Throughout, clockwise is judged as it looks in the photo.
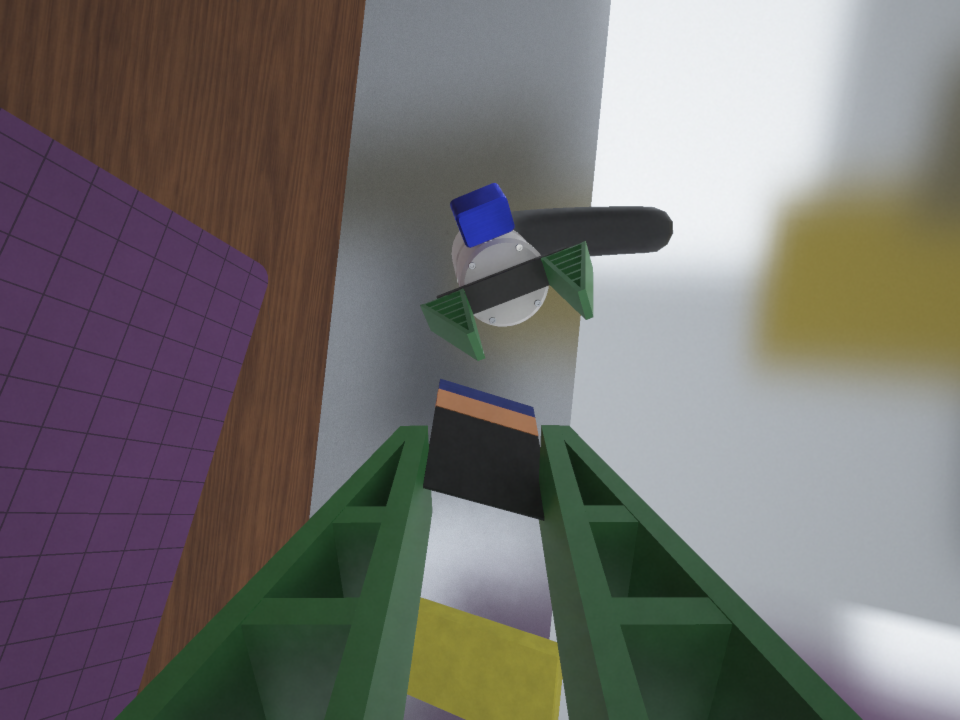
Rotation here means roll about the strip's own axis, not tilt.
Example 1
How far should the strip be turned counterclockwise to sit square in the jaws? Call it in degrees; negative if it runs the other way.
20
